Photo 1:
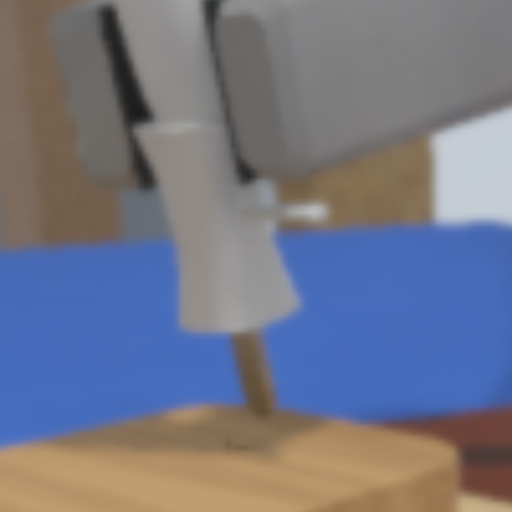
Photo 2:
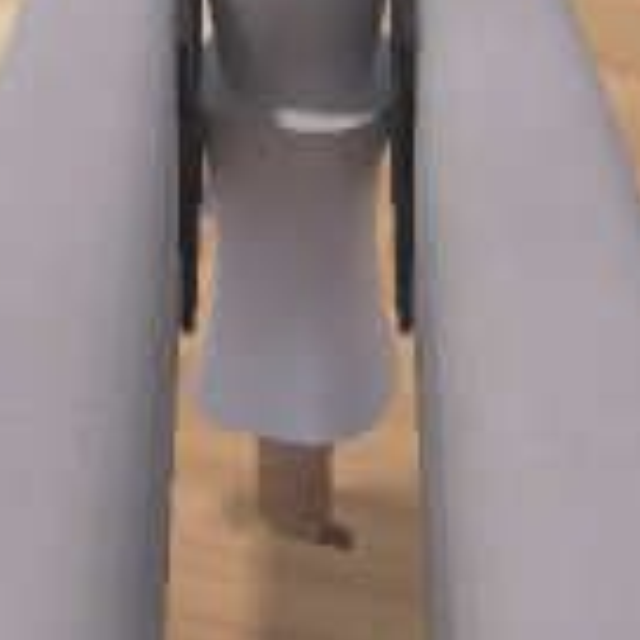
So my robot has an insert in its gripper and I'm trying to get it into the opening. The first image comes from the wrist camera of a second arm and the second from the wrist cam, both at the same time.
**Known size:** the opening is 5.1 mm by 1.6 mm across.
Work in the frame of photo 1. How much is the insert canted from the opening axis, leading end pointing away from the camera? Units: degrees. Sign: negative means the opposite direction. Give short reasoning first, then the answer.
If it were straight, the insert would be seen about 77° from end-on
It's seen about 71° from end-on
Its back end leans 77 - 71 = 6° towards the camera, so its leading end points away from the camera
So: 6
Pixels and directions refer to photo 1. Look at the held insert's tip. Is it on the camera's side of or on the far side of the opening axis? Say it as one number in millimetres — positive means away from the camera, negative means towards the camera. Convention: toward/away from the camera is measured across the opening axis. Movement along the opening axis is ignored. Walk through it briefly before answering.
Photo 1: leading end at (261, 415), opening at (241, 446)
Photo 2: leading end at (296, 537), opening at (315, 530)
Let g be the gap along the axis, d the offset away from photo 1's camera, and s the offset to the right in photo 1
s ≈ 2.3 mm
In photo 1 it looks 3.2 mm out along the axis: 0.97 g + 0.25 d = 3.2
In photo 2 it looks -0.3 mm out along the axis: 0.67 g - 0.67 d - 0.33 s = -0.3
Solving: g = 2.8 mm, d = 2.1 mm
So: 2.1
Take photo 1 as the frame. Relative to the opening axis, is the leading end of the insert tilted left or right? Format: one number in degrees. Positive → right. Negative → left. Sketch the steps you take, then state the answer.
Leading end at (261, 415)
30 mm back along its center line: (200, 130)
If it were straight, that would be at (242, 123)
The difference has a component of 42.4 px left
At about 10.37 px/mm, that's 42.4 / 10.37 = 4.1 mm
Its back end leans asin(4.1 / 30) = 8° that way, so its leading end points right
So: 8
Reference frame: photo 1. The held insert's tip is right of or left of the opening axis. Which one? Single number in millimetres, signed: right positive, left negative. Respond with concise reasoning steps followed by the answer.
Leading end at (261, 415), opening at (241, 446)
Gap along the axis ≈ 2.8 mm
Pushed straight in, it lands at (263, 440)
Its miss has a component of 22.0 px right
Scale that way ≈ 9.72 px/mm
Offset = 22.0 / 9.72 = 2.3 mm
So: 2.3
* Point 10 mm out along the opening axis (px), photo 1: (235, 352)
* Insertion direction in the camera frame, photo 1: [0.01, 0.96, 0.27]
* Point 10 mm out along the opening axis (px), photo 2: (304, 410)
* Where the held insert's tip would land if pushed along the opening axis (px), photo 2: (299, 569)
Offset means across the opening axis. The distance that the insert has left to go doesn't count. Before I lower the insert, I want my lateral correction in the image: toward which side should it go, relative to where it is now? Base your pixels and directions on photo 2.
The right.
